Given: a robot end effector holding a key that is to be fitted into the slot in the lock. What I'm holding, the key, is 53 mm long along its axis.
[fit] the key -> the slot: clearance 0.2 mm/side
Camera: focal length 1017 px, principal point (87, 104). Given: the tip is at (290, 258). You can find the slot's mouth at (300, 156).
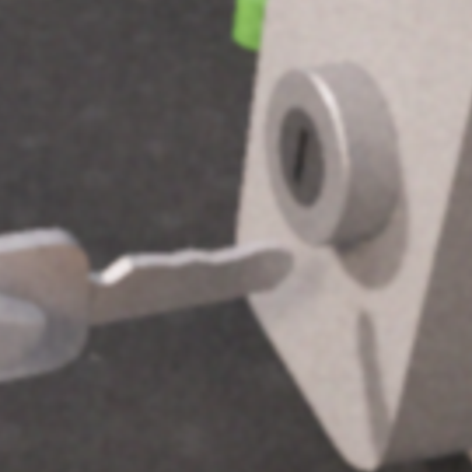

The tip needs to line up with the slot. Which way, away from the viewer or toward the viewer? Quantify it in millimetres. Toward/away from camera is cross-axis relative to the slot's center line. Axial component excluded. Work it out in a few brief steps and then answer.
Tip at (290, 258), slot at (300, 156)
Gap along the axis ≈ 1.9 mm
Pushed straight in, it lands at (302, 257)
Its miss has a component of 13.2 px away from the viewer
Scale that way ≈ 2.94 px/mm
Offset = 13.2 / 2.94 = 4.5 mm
So: Toward, 4.5 mm
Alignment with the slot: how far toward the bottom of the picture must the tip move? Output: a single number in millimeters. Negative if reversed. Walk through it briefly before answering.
Tip at (290, 258), slot at (300, 156)
Gap along the axis ≈ 1.9 mm
Pushed straight in, it lands at (302, 257)
Its miss has a component of 99.5 px toward the bottom of the picture
Scale that way ≈ 6.91 px/mm
Offset = 99.5 / 6.91 = 14.4 mm
So: -14.4
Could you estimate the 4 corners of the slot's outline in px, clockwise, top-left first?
(301, 124), (309, 133), (300, 188), (292, 179)
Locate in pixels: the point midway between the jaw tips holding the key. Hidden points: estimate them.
(27, 319)
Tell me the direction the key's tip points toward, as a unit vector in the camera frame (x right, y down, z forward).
[0.95, -0.12, 0.29]
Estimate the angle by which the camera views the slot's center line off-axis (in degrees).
65°
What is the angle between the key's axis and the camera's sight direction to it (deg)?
63°
